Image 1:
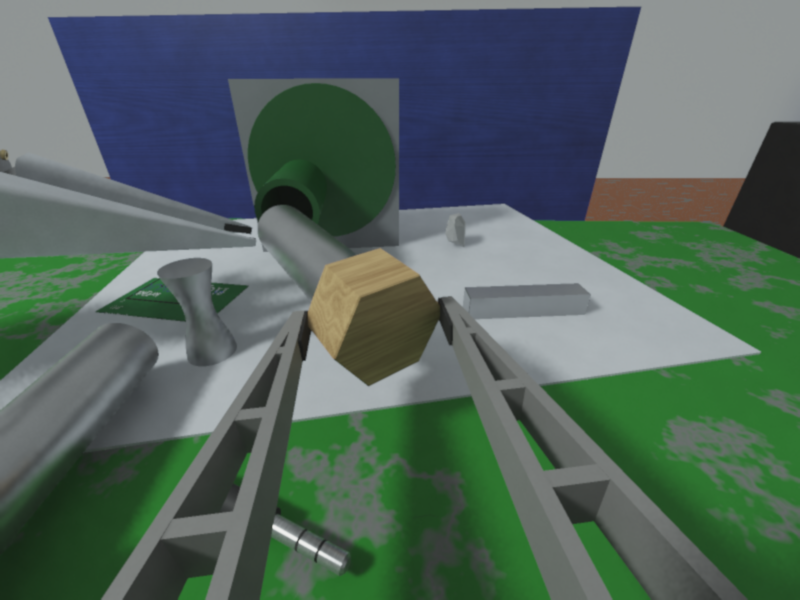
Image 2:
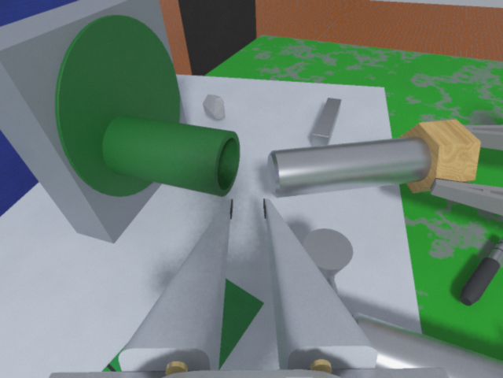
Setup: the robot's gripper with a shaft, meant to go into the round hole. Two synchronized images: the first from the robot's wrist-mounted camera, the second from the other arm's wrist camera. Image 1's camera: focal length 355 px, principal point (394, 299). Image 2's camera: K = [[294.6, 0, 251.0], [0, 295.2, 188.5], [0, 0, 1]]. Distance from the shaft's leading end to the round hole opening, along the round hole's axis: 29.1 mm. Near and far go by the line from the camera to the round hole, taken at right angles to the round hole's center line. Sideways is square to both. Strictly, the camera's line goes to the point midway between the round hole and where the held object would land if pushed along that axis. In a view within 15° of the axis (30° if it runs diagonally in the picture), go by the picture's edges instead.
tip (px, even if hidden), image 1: (281, 228)
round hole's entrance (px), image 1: (287, 211)
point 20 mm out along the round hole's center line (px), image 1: (282, 220)
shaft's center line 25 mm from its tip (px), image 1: (296, 242)
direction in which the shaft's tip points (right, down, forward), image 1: [-0.55, -0.44, 0.71]
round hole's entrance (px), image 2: (228, 164)
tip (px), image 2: (271, 174)
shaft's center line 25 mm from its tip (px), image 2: (309, 170)
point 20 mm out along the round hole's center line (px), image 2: (257, 169)
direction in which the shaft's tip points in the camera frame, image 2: [-0.99, 0.11, -0.10]
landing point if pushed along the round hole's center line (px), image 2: (229, 166)
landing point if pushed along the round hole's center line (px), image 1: (289, 215)
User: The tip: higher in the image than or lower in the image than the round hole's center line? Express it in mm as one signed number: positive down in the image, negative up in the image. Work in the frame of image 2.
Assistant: +1.5
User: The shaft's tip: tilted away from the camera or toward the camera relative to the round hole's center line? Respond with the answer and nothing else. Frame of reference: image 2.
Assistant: toward
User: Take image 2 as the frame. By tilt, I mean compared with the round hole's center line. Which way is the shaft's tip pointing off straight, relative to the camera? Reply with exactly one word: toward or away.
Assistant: toward
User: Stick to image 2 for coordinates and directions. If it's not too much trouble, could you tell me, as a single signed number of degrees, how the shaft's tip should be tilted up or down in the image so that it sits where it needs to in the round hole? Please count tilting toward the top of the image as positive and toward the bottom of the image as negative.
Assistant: +16°
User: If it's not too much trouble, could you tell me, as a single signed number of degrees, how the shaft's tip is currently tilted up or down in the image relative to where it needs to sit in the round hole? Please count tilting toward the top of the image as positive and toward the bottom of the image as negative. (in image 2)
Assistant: -16°
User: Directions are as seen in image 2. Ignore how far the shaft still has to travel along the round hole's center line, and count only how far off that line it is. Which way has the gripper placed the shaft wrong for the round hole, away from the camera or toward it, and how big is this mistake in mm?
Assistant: Away from the camera, 2.4 mm.
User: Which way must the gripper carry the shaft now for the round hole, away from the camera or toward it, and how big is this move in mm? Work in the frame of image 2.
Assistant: Toward the camera, 2.4 mm.
